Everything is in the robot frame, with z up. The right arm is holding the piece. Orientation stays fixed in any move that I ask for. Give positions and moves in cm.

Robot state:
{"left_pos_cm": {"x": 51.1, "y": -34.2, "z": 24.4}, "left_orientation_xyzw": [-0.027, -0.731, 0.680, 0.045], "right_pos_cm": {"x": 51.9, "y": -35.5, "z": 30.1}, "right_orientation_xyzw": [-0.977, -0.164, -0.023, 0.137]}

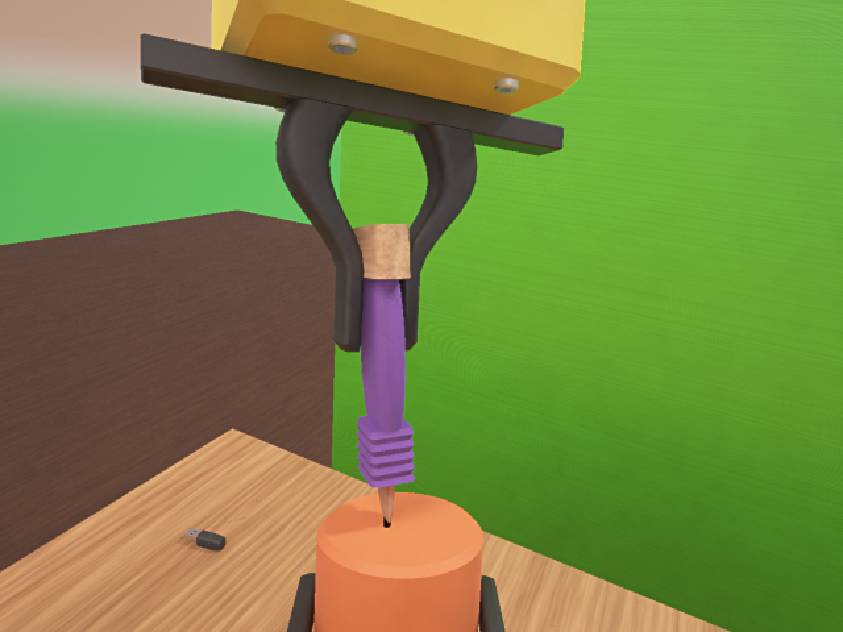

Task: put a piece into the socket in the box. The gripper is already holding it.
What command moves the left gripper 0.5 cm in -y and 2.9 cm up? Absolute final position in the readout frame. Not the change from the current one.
{"x": 51.1, "y": -34.7, "z": 27.3}
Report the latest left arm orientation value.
[-0.027, -0.731, 0.680, 0.045]
